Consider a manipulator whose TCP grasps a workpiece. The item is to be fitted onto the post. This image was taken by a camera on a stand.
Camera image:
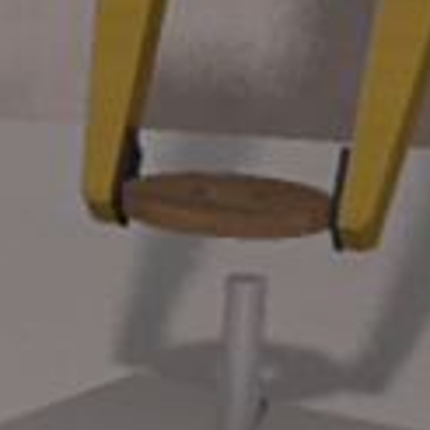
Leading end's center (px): (227, 215)
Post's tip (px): (247, 278)
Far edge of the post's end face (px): (247, 274)
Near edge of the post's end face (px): (247, 282)
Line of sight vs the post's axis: 77 deg
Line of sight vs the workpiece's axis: 78 deg
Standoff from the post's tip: 10.3 mm
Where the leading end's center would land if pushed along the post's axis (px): (222, 273)
